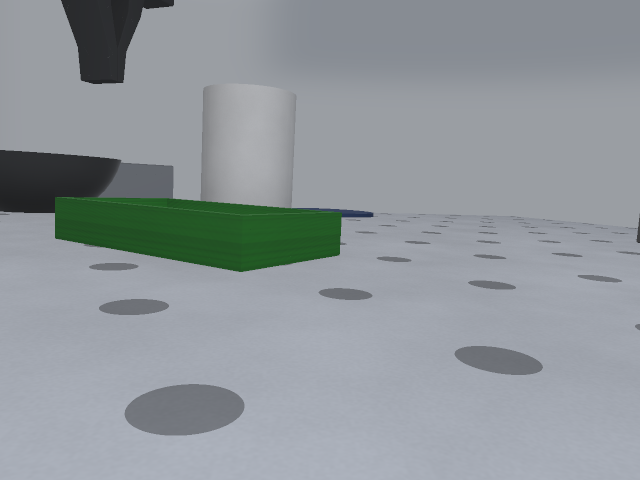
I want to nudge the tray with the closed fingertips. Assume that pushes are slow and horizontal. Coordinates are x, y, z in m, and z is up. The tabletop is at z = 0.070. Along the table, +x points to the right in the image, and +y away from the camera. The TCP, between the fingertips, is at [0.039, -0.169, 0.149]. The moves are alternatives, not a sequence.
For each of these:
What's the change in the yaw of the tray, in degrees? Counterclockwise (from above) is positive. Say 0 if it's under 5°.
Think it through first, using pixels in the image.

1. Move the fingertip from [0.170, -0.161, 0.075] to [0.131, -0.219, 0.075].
Center of mass: [195, 233]
Path: [342, 232] to [261, 240]
Looking along the push, its line passes 0.030 m left of the center of mass.
Pushing on the left turns it clockwise.
Answer: -20

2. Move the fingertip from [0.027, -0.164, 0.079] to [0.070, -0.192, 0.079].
Center of mass: [195, 233]
Path: [83, 213] to [144, 220]
Looking along the push, its line passes 0.001 m right of the center of mass.
That leaves almost no lever to turn it.
Answer: 0
